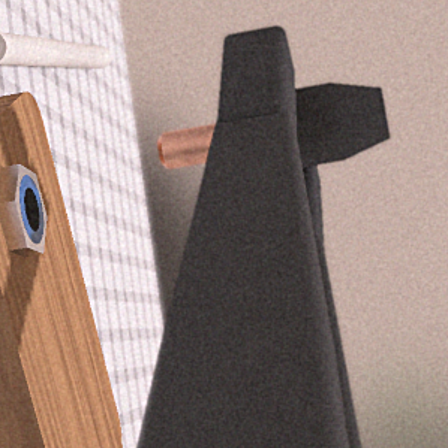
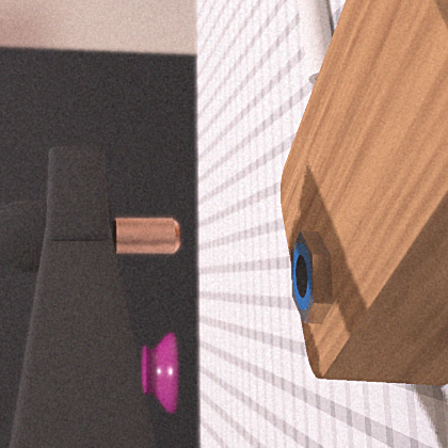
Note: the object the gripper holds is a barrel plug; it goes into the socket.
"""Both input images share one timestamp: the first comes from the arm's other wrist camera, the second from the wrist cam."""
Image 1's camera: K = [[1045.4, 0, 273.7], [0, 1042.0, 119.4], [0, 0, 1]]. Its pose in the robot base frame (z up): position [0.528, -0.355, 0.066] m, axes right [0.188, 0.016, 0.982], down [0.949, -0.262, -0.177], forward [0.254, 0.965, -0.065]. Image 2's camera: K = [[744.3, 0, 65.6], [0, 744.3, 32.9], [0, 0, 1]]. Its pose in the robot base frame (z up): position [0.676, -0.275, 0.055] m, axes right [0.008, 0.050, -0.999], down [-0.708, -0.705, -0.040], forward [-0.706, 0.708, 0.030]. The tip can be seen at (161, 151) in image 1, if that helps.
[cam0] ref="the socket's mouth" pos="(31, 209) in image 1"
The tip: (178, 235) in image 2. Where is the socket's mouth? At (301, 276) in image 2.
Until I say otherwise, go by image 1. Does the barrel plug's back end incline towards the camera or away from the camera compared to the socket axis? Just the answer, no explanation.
Towards
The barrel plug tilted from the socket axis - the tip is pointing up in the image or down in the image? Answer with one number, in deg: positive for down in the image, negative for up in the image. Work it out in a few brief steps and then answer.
Tip at (161, 151)
30 mm back along its center line: (367, 116)
If it were straight, that would be at (367, 114)
The difference has a component of 1.4 px down in the image
At about 7.05 px/mm, that's 1.4 / 7.05 = 0.2 mm
Its back end leans asin(0.2 / 30) = 0° that way
Answer: 0
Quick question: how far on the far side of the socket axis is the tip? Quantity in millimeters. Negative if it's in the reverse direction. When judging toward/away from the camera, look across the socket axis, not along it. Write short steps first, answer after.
Image 1: tip at (161, 151), socket at (31, 209)
Image 2: tip at (178, 235), socket at (301, 276)
Let g be the gap along the axis, d the offset away from image 1's camera, and s the offset downward in image 1
s ≈ -4.8 mm
In image 1 it looks 19.2 mm out along the axis: 0.95 g + 0.3 d + 0.01 s = 19.2
In image 2 it looks -5.4 mm across the axis (down is positive): -0.98 d - 0.2 s = -5.4
Solving: g = 18.2 mm, d = 6.5 mm
Answer: +6.5
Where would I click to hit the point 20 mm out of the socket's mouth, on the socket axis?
(172, 184)
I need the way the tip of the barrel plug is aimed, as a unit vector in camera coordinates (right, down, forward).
[-0.98, 0.17, 0.11]
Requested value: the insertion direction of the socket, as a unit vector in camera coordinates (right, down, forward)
[-0.98, 0.18, 0.06]
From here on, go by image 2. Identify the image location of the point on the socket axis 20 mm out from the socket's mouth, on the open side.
(170, 269)
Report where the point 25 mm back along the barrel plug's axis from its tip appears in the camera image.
(24, 235)
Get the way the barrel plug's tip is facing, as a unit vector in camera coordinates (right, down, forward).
[1.00, 0.00, 0.00]
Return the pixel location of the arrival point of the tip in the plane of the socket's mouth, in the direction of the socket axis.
(289, 240)
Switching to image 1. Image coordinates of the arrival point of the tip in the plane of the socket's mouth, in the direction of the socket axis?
(39, 173)
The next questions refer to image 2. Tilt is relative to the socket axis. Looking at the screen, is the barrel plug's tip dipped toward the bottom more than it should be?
No
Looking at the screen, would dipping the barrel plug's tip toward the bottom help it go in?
Yes
